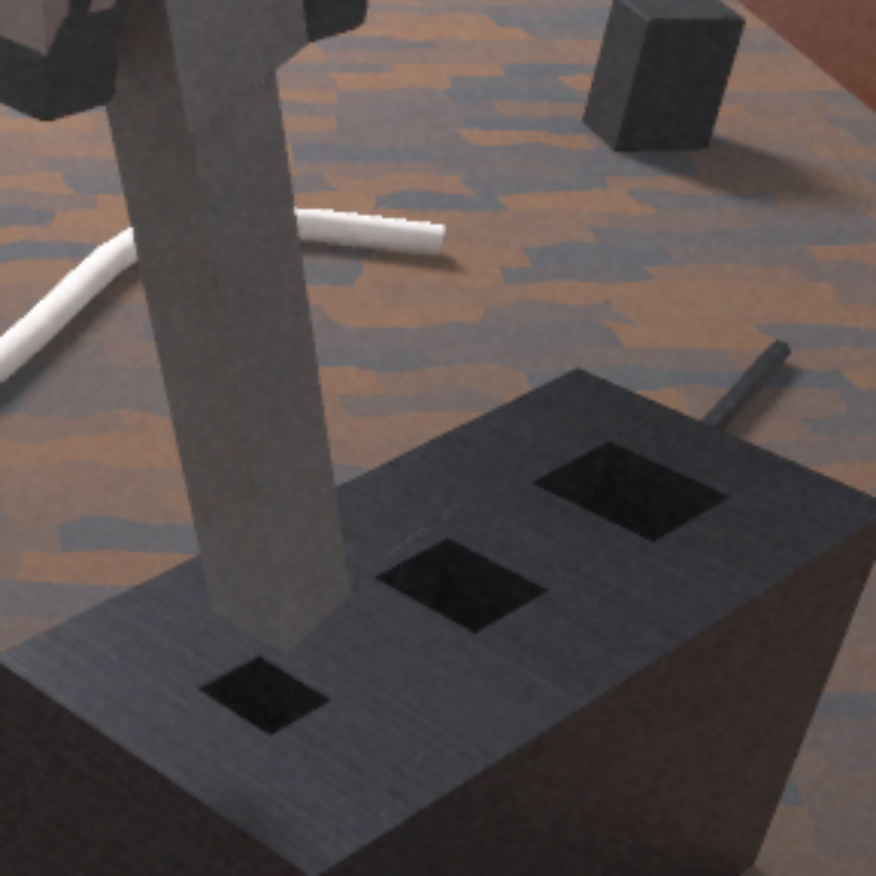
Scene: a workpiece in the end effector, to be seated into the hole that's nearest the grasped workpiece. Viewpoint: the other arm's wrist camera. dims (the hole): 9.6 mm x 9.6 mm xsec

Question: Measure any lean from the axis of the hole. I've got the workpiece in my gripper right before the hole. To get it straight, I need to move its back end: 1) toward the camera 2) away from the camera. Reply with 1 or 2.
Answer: 2
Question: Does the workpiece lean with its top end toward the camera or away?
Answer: toward
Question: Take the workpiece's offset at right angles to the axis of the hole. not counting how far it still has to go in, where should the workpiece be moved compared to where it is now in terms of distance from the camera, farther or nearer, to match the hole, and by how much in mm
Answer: farther, 4.4 mm
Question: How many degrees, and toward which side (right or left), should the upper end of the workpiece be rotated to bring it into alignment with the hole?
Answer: 14° to the right
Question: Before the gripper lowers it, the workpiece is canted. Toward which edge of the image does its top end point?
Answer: Left
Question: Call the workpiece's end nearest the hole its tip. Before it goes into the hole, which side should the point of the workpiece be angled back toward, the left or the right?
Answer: It should be angled back toward the left.
